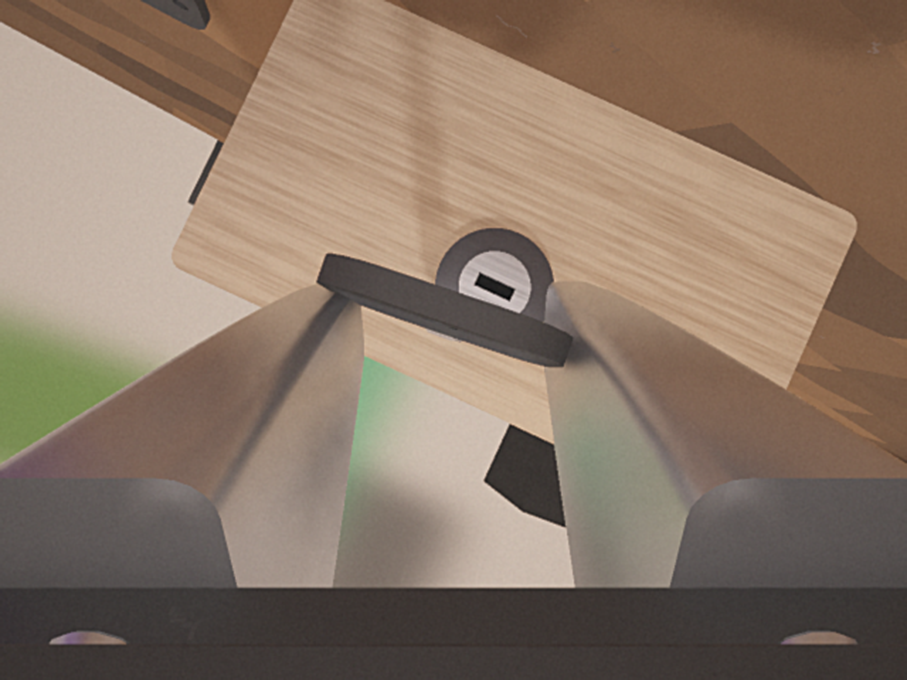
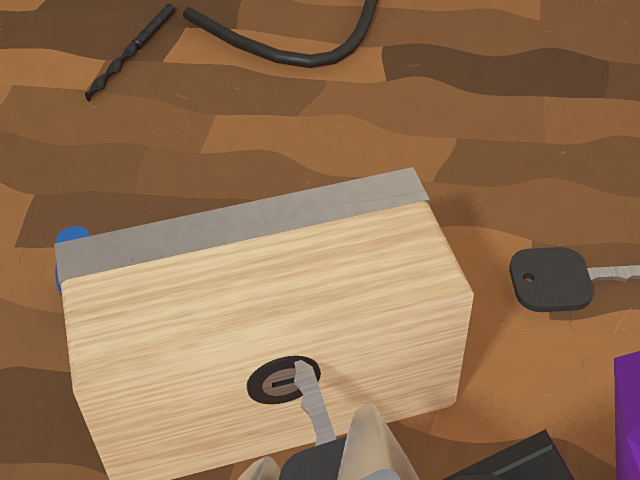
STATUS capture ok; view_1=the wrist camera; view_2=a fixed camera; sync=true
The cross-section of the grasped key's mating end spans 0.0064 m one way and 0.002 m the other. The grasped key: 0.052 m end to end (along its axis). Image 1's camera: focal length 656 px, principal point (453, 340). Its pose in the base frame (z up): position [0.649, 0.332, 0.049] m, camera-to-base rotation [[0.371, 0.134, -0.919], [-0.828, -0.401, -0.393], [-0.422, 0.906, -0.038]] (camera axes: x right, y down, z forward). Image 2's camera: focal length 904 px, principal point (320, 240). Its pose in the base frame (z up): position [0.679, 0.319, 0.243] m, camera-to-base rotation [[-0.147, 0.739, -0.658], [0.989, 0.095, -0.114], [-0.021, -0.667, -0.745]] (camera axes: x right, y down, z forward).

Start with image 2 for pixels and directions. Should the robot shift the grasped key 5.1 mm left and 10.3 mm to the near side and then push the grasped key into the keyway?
Not yet. That move goes the wrong way. Roll the grasped key 6 degrees clockwise, as seen from its tail end. Move the grasped key 5.1 mm left and 10.3 mm to the far side. Then guide it straight in.
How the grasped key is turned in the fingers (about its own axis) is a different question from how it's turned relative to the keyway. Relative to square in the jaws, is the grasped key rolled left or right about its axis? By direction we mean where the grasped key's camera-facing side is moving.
Right
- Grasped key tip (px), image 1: (448, 333)
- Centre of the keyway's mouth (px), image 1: (494, 287)
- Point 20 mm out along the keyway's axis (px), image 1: (503, 269)
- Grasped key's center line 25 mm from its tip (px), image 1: (446, 324)
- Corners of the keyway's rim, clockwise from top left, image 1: (479, 272), (515, 288), (509, 301), (473, 285)
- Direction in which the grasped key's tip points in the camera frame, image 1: [0.00, 0.04, 1.00]
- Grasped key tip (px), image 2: (298, 363)
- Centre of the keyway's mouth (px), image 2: (284, 382)
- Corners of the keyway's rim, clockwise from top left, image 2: (271, 382), (296, 376), (296, 381), (272, 387)
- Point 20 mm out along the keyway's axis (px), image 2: (303, 445)
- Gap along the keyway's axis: 2.2 mm
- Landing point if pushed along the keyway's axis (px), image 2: (296, 356)
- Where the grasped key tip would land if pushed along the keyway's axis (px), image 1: (448, 334)
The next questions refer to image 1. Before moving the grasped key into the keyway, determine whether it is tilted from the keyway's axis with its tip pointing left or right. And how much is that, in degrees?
0 degrees
